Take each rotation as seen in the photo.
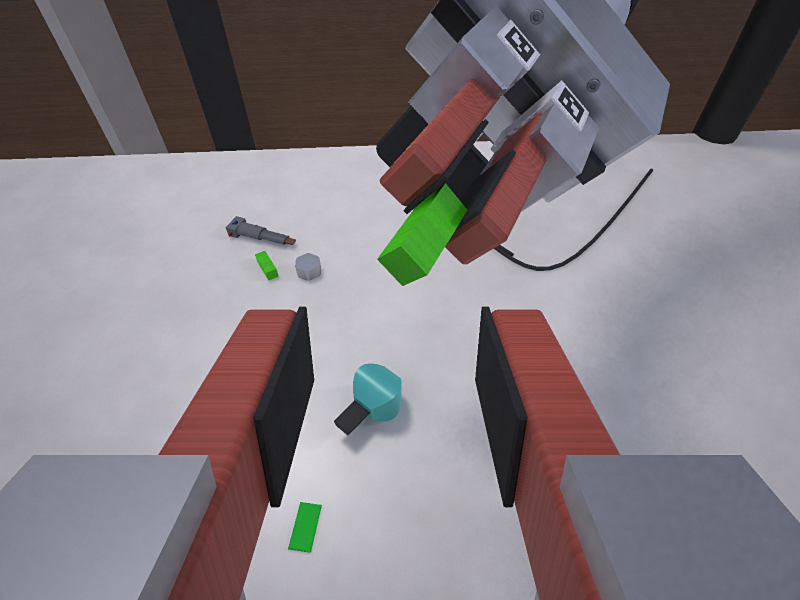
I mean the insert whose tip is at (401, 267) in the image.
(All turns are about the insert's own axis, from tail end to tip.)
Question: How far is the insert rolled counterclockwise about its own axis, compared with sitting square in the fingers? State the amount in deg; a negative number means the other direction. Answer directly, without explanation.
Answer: -6

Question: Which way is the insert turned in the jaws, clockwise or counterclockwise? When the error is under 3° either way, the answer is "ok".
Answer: Clockwise

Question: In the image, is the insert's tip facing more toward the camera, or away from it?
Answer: Toward
